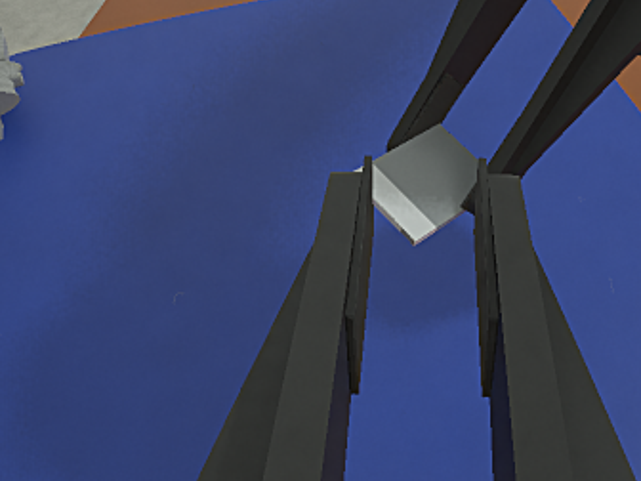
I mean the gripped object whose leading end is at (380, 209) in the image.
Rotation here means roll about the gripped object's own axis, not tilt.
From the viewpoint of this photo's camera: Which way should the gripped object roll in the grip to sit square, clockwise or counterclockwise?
counterclockwise
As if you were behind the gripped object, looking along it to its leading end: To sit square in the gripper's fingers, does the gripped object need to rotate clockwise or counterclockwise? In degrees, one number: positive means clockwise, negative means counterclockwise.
13.7
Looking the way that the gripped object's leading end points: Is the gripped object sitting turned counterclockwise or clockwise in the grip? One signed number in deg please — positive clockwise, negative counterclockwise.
-13.7
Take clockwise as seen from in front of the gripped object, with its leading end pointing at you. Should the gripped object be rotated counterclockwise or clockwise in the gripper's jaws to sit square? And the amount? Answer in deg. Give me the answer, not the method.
counterclockwise, 13.7 deg
